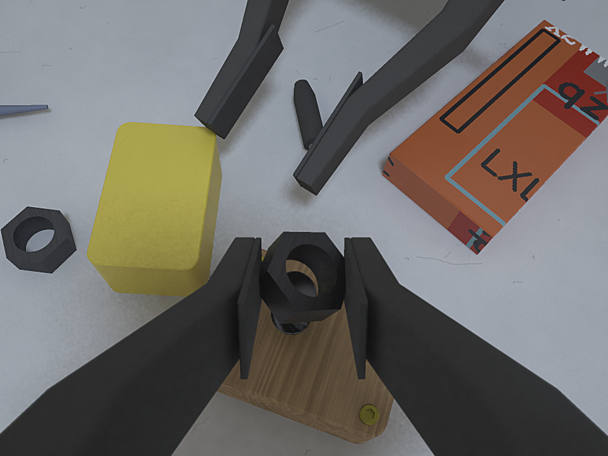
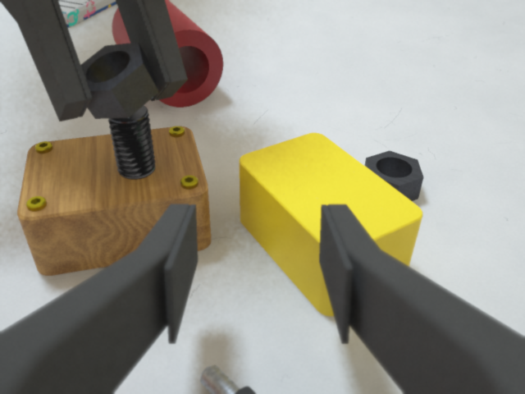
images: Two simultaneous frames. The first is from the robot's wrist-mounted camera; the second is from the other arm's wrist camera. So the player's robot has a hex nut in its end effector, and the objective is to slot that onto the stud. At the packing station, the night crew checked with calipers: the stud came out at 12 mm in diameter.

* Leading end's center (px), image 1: (294, 284)
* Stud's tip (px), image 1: (294, 291)
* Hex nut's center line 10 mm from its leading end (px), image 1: (311, 270)
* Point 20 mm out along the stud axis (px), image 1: (298, 261)
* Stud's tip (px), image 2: (127, 111)
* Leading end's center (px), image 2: (125, 94)
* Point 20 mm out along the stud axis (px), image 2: (116, 44)
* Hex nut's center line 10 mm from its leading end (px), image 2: (108, 67)
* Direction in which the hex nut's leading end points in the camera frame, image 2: [0.28, 0.61, 0.74]
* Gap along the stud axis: 5.2 mm
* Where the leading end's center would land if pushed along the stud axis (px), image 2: (128, 111)
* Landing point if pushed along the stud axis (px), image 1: (293, 291)
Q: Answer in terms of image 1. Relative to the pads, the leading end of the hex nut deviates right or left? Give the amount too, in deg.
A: Left, 24°
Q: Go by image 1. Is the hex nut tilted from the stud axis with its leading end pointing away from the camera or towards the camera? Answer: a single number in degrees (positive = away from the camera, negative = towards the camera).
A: -3
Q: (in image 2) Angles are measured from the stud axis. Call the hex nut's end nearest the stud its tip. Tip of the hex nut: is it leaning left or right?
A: Right.
